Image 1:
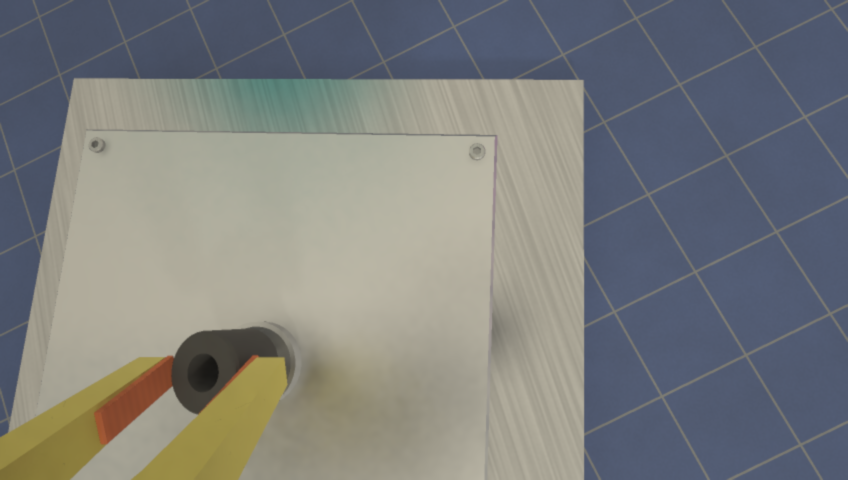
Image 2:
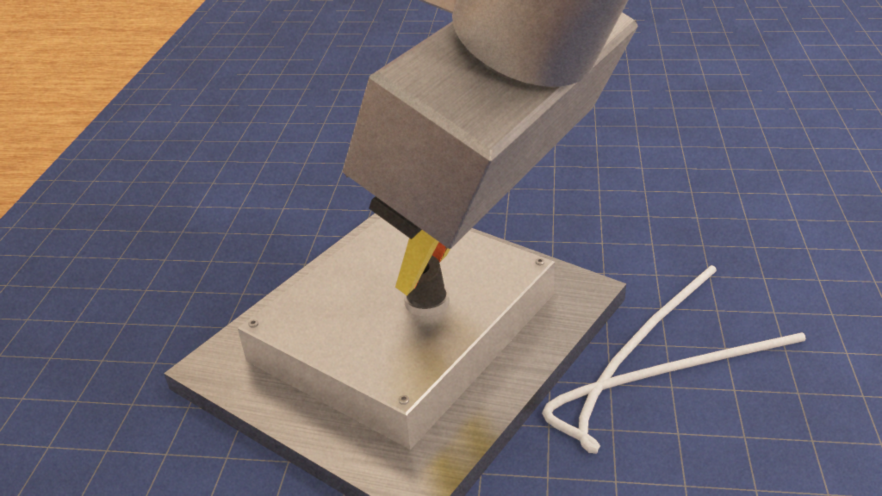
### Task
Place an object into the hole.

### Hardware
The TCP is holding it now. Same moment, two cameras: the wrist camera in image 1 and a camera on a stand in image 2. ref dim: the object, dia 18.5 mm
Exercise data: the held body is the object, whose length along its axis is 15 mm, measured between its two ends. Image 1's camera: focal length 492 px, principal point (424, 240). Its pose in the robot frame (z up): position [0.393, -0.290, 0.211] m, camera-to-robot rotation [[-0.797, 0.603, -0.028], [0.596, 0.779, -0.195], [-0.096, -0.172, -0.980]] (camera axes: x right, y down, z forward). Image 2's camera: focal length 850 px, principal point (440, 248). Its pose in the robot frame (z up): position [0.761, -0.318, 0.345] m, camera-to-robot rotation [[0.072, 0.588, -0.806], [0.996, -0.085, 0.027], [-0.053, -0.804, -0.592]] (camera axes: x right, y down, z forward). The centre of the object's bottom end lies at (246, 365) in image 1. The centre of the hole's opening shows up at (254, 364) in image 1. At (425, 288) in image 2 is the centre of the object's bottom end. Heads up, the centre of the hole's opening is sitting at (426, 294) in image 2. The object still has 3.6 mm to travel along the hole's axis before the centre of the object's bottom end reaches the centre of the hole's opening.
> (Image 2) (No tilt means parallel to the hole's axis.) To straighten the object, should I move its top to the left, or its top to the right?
Top to the right
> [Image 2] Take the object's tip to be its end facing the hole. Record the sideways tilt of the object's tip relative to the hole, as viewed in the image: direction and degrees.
Right, 5.5°
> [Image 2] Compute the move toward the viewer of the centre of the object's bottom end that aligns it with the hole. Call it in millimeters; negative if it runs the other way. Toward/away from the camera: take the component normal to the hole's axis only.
-0.2
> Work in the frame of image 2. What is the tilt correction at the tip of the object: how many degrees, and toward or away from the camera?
10.3° toward the camera
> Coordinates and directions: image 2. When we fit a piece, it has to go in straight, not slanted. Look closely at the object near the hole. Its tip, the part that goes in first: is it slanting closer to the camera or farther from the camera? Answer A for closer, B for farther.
B
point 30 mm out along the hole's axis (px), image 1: (189, 375)
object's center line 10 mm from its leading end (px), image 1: (219, 369)
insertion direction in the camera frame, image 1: [0.10, 0.17, 0.98]
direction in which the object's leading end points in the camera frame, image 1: [0.29, 0.14, 0.95]
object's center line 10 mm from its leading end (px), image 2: (422, 275)
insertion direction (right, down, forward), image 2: [0.05, 0.80, 0.59]
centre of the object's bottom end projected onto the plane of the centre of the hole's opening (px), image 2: (426, 294)
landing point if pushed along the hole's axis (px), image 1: (253, 364)
